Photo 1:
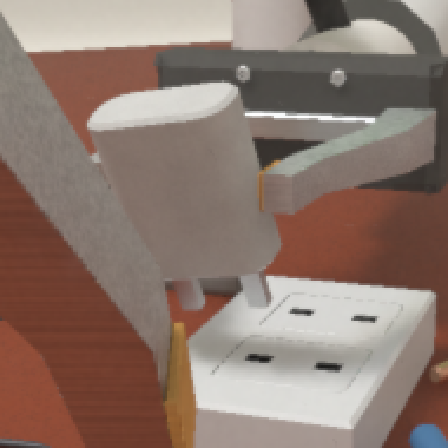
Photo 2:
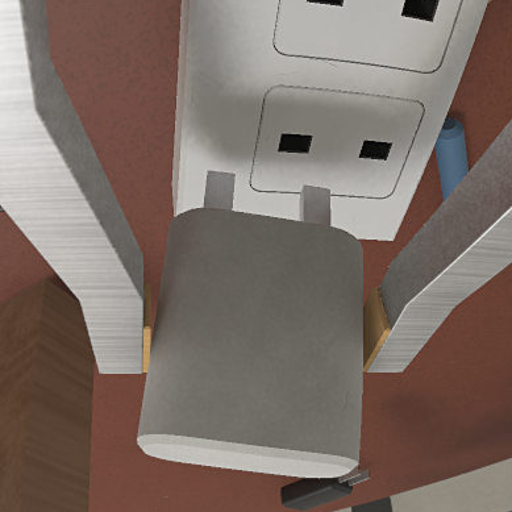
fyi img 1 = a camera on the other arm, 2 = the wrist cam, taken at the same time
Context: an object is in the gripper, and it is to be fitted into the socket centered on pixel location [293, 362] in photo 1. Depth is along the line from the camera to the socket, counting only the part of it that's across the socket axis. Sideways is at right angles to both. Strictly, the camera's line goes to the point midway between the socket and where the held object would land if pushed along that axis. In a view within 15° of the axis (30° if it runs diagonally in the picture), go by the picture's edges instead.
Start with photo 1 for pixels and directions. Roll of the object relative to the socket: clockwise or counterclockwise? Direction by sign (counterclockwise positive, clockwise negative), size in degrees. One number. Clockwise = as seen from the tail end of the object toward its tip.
0

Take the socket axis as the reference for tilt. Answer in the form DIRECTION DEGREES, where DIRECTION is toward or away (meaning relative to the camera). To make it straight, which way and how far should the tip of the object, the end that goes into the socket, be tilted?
toward 10

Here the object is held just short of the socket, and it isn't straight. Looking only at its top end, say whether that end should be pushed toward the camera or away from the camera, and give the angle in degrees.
Away from the camera, 10°

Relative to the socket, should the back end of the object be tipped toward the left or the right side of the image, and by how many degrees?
Toward the right side, 13 degrees

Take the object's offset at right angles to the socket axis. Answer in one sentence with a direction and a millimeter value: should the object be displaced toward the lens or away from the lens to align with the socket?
It should be displaced 7.2 mm toward the lens.

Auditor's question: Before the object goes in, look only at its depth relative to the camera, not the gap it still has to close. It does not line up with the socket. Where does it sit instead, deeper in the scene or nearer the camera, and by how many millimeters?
Deeper in the scene, 7.2 mm

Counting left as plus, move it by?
-19.2 mm

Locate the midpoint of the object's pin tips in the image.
(227, 306)

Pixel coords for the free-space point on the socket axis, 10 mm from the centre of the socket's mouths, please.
(292, 331)

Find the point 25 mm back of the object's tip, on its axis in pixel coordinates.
(203, 232)

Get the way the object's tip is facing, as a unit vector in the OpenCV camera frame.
[0.23, 0.75, 0.62]

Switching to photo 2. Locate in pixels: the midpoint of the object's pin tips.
(268, 182)

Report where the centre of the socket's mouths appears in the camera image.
(336, 146)

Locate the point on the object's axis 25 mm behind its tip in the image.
(263, 278)

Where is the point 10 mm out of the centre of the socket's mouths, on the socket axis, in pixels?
(346, 171)

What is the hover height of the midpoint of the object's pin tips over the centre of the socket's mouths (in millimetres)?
15.9

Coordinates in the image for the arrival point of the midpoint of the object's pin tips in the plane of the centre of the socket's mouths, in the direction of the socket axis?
(258, 142)

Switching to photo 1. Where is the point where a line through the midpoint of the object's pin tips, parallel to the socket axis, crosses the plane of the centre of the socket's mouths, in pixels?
(229, 355)

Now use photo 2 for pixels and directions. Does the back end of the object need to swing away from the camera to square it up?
No

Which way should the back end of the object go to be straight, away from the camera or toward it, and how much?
Toward the camera, 9 degrees.
